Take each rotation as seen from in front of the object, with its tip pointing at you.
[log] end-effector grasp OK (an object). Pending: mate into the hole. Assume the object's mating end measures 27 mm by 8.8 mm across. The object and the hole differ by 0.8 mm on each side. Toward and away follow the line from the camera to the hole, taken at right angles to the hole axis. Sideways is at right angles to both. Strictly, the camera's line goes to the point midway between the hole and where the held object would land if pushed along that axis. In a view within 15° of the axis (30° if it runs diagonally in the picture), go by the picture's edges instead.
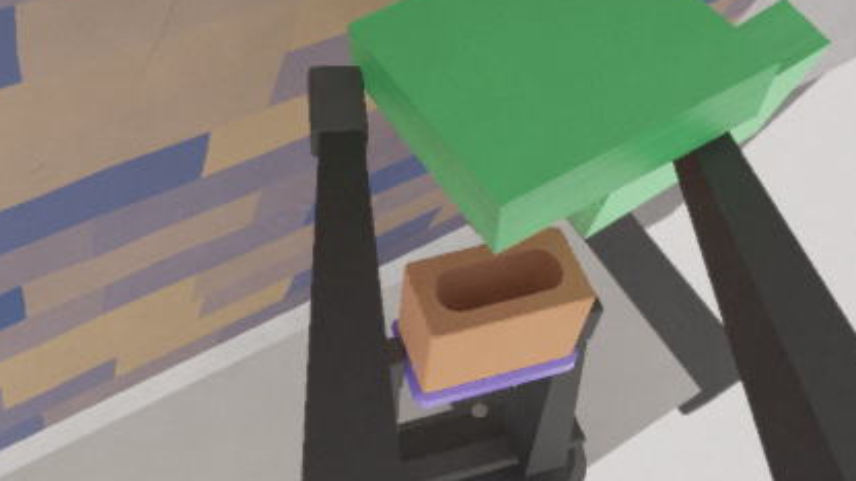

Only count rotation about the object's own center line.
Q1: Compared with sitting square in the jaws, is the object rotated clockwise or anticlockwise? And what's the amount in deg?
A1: 26° clockwise
